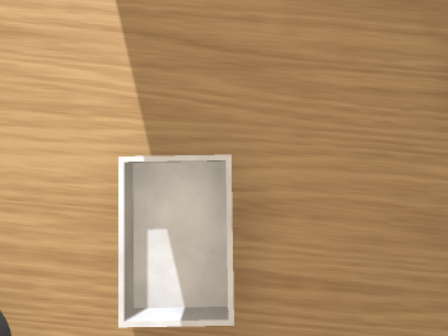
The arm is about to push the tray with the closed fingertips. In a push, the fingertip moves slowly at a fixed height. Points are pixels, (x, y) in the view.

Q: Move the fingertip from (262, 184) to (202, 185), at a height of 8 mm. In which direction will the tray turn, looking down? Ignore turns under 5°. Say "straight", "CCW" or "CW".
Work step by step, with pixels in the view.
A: In the view, it goes mostly left.
The center of mass is at (179, 235).
The push's line passes above the center of mass.
Pushing left, above the center of mass, turns it counterclockwise.
Answer: CCW
